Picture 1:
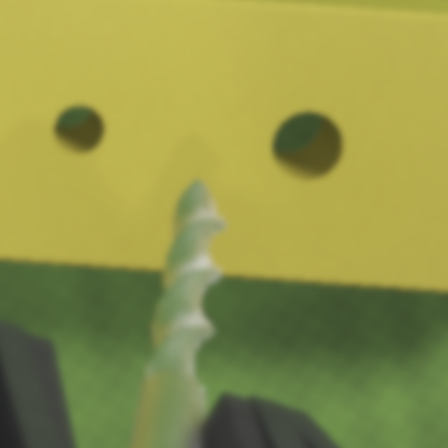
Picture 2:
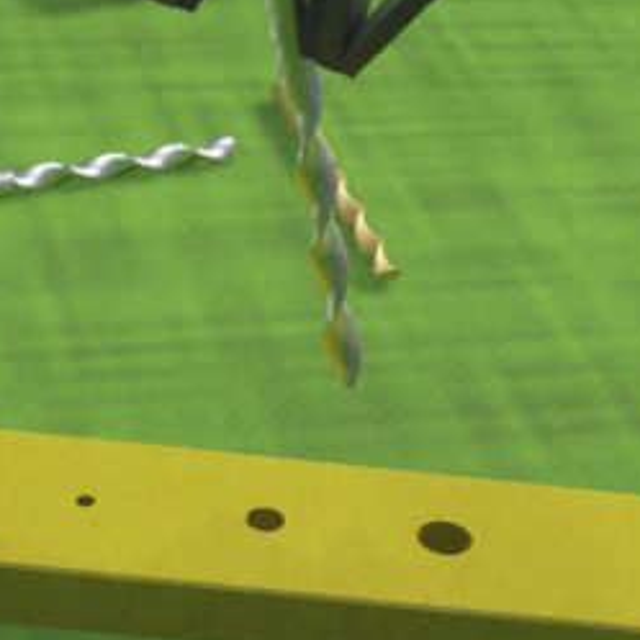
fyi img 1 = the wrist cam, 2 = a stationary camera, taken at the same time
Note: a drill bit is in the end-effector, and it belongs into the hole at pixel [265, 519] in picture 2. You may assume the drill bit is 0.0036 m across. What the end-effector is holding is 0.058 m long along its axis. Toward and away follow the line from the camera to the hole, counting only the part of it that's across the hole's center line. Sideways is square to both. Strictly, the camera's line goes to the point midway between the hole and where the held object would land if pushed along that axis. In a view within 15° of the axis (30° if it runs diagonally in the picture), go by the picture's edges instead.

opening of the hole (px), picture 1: (79, 129)
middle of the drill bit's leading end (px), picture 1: (201, 204)
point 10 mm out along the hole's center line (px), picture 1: (96, 169)
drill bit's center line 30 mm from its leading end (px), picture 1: (175, 383)
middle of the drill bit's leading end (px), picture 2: (347, 378)
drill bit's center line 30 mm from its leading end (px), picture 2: (303, 98)
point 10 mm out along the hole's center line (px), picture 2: (273, 436)
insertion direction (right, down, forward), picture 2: [-0.10, 0.83, 0.55]
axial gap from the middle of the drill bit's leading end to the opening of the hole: 17 mm
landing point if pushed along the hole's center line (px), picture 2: (329, 523)
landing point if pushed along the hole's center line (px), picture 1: (161, 130)
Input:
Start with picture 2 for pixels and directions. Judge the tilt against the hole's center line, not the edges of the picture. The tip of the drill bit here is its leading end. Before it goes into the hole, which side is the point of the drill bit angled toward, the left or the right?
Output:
It's angled toward the right.
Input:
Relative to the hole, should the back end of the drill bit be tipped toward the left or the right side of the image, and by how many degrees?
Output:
Toward the right side, 13 degrees
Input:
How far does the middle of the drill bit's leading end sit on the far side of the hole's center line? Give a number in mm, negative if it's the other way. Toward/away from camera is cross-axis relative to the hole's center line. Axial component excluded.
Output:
0
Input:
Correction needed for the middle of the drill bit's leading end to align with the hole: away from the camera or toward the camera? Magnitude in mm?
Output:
0 mm
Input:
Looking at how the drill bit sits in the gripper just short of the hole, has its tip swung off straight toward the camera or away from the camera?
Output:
Its tip has swung 2° away from the camera.
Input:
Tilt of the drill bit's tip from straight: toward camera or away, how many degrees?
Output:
Away, 2°
